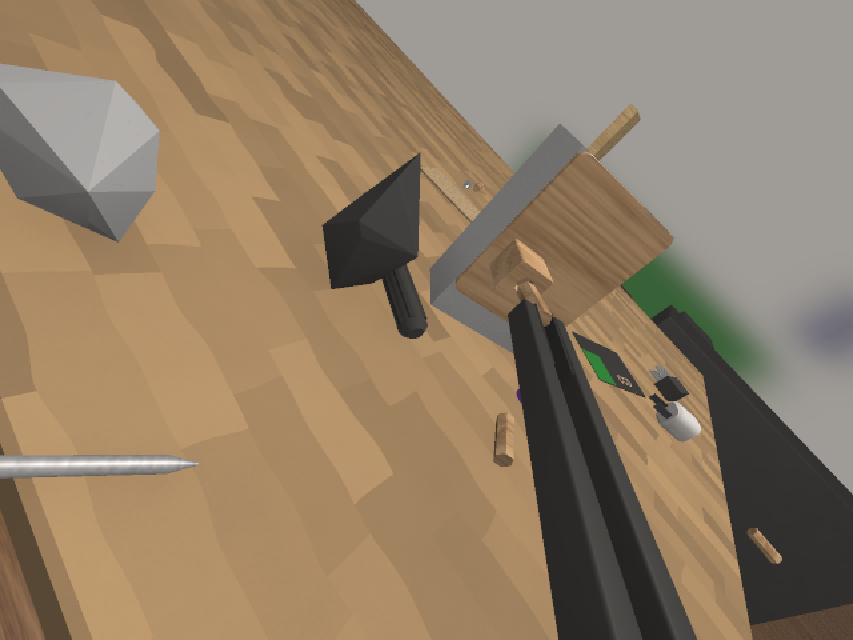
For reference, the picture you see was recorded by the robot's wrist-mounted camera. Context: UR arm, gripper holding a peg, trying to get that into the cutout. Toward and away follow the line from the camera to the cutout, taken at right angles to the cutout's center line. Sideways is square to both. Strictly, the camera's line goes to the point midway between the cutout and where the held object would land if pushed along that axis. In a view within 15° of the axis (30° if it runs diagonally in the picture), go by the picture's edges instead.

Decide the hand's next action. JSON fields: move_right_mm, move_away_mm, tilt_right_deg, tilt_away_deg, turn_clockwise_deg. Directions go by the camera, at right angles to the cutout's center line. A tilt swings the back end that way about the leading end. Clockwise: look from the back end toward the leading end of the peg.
{"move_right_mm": 0.0, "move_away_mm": 0.0, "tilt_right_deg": -6, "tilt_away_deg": 2, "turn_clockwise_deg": 3}
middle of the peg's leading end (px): (525, 289)
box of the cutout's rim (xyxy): [515, 278, 533, 293]
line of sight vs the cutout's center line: 38°
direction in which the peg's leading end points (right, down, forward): [-0.10, -0.57, 0.81]
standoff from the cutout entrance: 0.003 m
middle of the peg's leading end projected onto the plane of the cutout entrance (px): (524, 285)
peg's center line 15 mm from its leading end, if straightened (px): (532, 309)
